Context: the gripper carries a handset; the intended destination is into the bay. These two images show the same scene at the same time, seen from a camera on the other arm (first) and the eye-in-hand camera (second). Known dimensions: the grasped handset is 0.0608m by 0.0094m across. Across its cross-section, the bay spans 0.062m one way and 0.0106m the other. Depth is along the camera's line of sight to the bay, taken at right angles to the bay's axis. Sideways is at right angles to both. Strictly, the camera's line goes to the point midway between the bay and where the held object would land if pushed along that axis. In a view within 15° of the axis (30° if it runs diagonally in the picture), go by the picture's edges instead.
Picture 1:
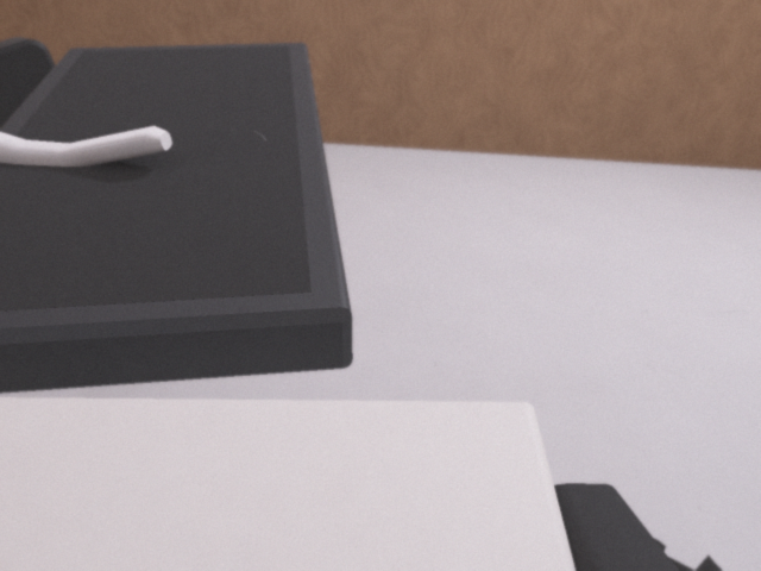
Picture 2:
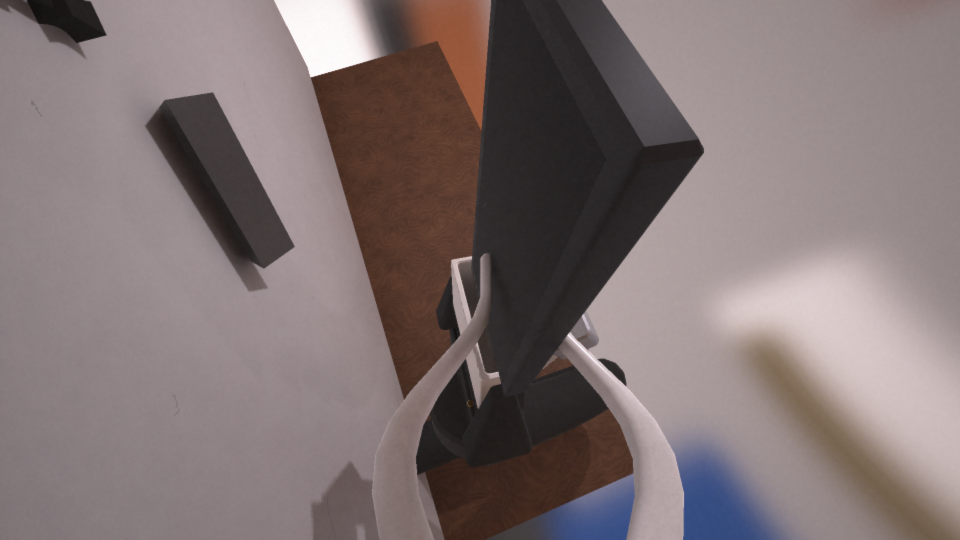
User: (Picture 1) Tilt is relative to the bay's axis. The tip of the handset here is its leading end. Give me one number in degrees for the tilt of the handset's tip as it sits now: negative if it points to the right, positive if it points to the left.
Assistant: -7°
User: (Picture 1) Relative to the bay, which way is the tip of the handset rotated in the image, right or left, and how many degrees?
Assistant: Right, 7 degrees
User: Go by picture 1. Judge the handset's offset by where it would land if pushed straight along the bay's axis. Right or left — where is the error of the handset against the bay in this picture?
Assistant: Left
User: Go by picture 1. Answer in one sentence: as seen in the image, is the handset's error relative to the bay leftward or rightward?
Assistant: Its error is leftward.
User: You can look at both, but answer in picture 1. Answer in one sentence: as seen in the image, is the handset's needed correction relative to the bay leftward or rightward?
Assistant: Its needed correction is rightward.
